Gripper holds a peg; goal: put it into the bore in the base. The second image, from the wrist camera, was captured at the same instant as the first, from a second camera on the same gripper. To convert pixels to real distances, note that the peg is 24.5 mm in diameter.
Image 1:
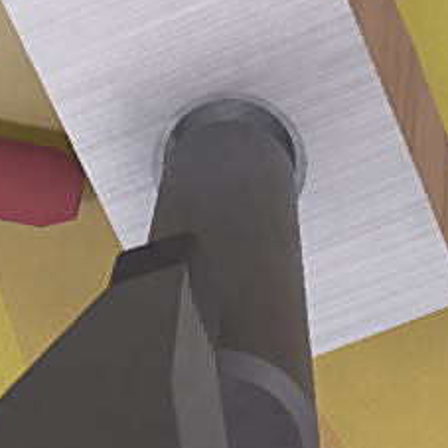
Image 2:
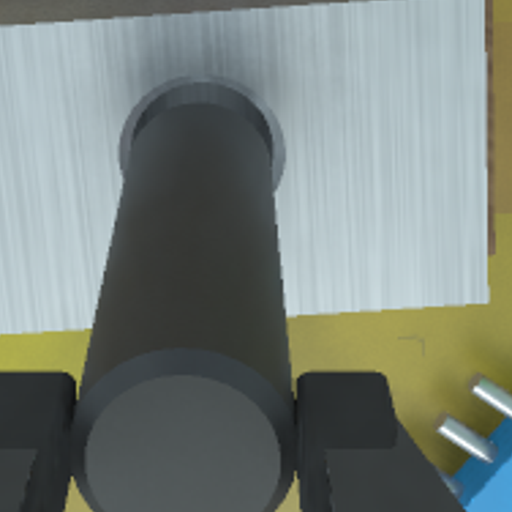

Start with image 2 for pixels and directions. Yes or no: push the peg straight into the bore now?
Yes. It's lined up and straight, so push it straight in.
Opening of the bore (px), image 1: [229, 166]
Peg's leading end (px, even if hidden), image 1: [228, 180]
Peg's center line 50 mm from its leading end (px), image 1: [221, 301]
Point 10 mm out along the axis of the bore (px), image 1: [228, 184]
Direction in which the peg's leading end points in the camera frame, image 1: [0.00, -0.29, 0.96]
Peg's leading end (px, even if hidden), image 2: [199, 167]
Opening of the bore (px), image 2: [202, 155]
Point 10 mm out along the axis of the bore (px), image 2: [201, 175]
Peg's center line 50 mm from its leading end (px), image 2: [192, 298]
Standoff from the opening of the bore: 6.9 mm
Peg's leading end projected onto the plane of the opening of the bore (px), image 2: [200, 154]
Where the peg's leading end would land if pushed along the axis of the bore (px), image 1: [229, 167]

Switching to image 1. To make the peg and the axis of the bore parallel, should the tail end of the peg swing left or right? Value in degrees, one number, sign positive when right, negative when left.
0.0
